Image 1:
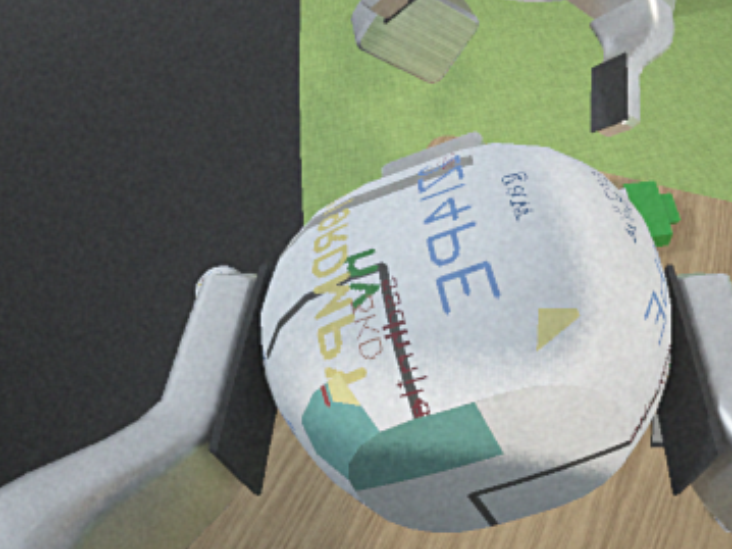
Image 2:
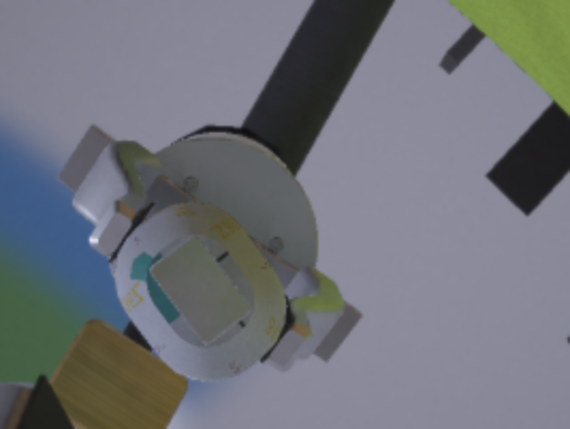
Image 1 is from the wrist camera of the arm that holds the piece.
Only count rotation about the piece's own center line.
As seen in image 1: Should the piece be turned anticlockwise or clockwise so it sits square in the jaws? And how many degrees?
Clockwise, 19°
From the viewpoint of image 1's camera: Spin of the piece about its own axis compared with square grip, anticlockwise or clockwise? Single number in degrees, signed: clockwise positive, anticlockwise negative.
-19
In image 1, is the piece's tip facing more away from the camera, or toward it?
Away
